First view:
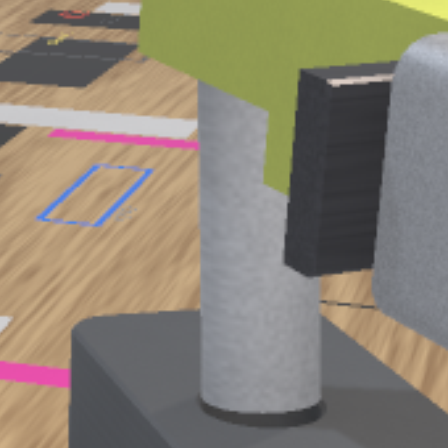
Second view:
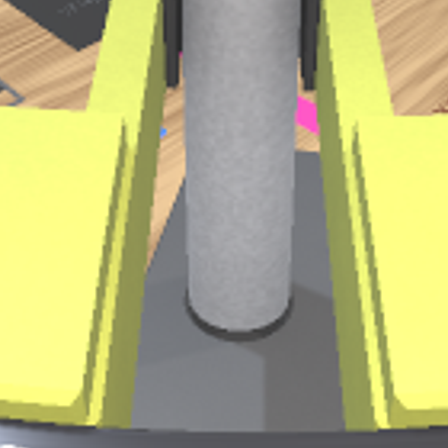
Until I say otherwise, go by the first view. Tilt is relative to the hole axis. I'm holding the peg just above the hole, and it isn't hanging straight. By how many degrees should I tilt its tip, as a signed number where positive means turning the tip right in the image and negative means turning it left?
-4°
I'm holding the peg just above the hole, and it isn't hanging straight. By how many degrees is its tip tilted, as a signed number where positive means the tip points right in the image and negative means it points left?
4°
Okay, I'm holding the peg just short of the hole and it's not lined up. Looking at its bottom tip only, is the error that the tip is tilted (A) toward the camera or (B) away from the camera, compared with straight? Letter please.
A
